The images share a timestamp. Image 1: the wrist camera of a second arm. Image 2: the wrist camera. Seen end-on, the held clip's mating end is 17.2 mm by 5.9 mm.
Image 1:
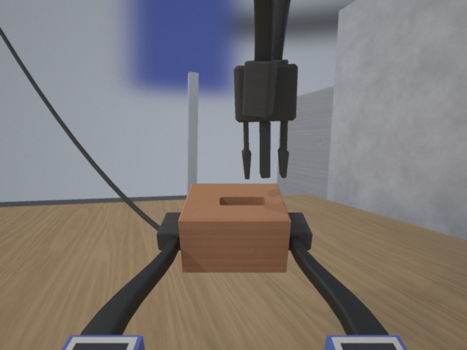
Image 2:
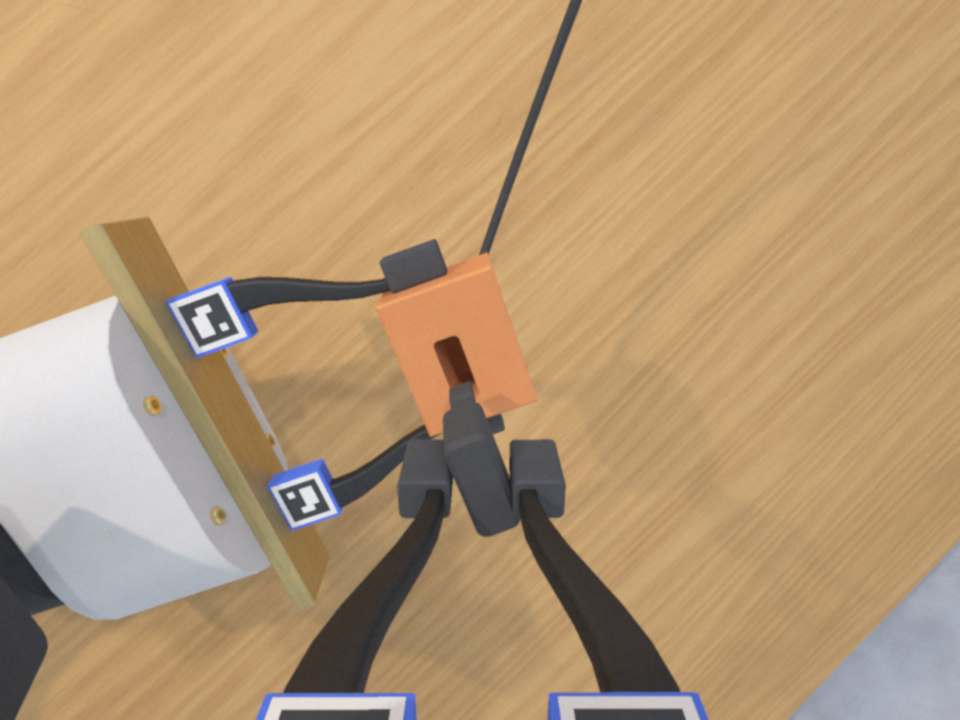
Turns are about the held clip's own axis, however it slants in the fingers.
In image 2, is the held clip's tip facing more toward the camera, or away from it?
away
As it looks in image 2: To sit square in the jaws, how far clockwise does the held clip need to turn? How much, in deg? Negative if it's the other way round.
20.0
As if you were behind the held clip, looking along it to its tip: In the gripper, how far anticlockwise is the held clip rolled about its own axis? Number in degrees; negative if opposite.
20.0
